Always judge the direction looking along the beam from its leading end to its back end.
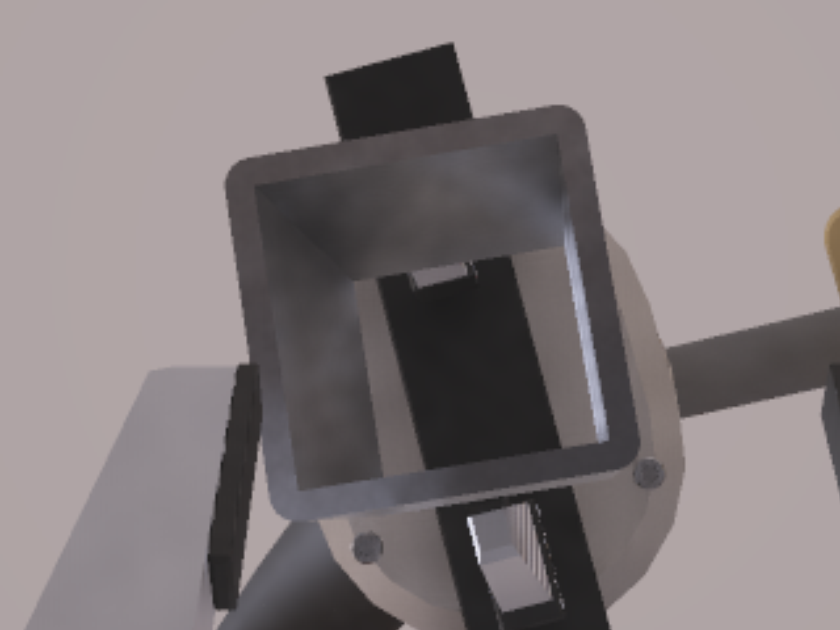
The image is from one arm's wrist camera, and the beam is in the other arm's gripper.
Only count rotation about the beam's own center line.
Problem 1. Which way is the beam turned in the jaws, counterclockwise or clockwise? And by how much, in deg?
6° clockwise
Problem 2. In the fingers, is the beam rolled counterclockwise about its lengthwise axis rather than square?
no
